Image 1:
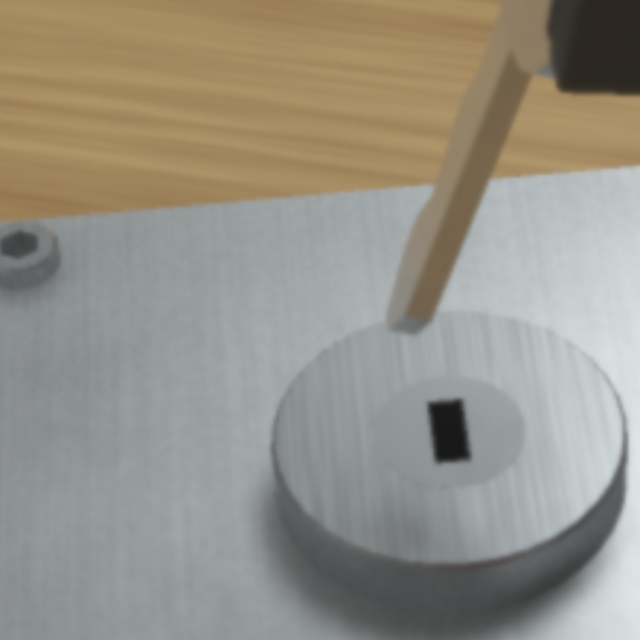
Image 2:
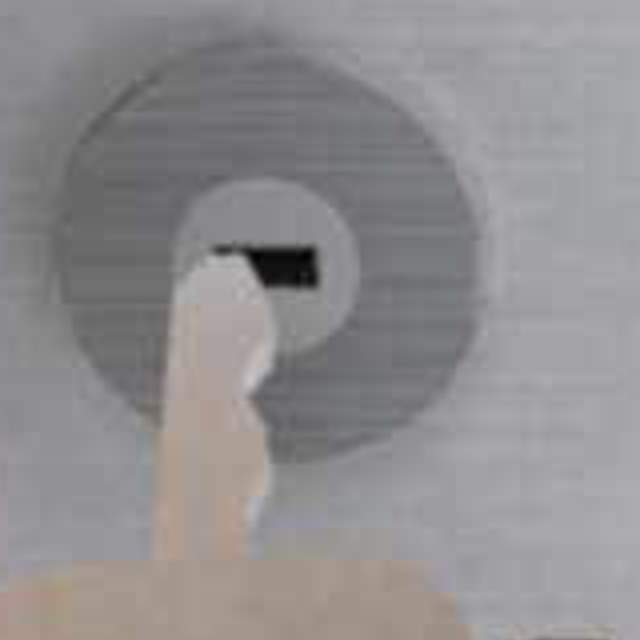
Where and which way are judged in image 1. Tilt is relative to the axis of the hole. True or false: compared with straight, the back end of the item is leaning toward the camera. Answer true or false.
false
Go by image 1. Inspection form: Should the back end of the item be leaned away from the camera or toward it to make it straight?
The back end should be leaned 8.9° toward the camera.
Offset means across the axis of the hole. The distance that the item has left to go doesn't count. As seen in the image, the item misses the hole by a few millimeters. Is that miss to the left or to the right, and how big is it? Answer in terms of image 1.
To the left, 3.3 mm
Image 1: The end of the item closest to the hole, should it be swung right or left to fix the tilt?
It should be swung right.
